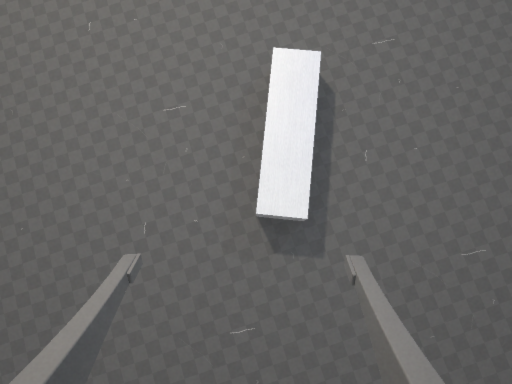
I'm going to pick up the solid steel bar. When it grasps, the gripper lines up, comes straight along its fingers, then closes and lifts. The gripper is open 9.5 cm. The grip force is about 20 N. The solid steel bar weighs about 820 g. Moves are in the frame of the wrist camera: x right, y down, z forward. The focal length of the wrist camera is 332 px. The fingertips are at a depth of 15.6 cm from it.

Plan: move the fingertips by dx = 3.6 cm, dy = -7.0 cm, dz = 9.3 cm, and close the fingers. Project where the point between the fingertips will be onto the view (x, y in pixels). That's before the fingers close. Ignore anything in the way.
(295, 141)

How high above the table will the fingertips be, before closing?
0.7 cm

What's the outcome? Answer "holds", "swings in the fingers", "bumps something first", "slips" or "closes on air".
holds

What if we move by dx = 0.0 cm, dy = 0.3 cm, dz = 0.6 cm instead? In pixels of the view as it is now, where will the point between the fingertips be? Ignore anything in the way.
(243, 262)

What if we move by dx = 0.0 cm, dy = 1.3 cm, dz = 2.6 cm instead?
(244, 273)

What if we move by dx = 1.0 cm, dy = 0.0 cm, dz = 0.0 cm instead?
(262, 259)

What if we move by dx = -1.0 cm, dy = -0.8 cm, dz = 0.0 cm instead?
(221, 243)

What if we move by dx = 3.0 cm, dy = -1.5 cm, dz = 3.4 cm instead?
(298, 220)

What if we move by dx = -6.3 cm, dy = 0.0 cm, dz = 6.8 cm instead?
(153, 238)

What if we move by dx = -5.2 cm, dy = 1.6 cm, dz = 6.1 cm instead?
(167, 264)

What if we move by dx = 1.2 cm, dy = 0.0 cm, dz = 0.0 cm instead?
(268, 259)
